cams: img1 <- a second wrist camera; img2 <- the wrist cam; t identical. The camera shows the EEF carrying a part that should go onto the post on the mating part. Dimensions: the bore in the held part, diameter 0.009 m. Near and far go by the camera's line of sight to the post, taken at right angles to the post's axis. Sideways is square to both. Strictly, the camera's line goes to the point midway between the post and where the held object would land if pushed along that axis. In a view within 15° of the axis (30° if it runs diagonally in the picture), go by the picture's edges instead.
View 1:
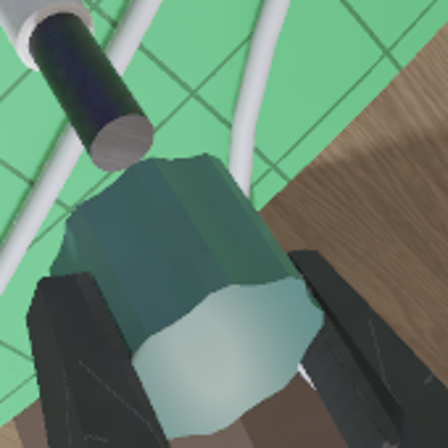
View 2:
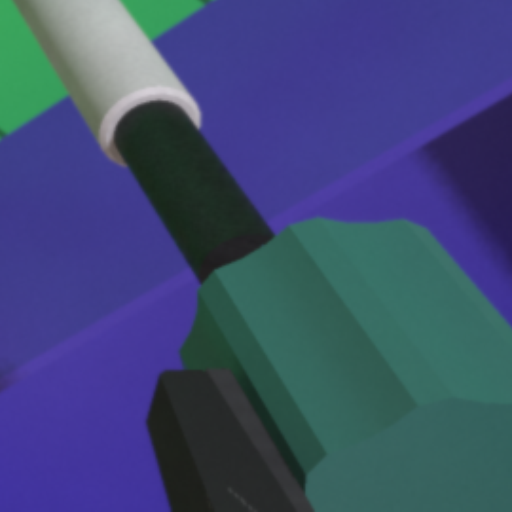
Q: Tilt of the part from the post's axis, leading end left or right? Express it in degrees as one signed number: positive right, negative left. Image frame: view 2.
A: 1
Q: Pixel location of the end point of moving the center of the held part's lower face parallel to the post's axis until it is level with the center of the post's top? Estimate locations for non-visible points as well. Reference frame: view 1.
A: (110, 171)
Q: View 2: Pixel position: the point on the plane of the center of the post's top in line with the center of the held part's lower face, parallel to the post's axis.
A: (258, 235)
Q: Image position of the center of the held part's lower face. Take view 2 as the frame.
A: (319, 321)
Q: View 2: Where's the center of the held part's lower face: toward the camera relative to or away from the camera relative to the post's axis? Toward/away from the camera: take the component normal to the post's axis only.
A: Toward
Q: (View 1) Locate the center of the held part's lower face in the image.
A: (147, 235)
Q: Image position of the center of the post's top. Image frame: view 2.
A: (243, 268)
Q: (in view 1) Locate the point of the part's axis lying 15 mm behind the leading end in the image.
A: (198, 326)
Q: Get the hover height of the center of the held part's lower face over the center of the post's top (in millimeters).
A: 12.1
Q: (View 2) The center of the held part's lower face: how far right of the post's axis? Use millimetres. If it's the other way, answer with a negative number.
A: 3.0
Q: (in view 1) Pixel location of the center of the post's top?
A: (122, 143)
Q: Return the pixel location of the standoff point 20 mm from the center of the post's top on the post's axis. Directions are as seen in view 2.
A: (346, 422)
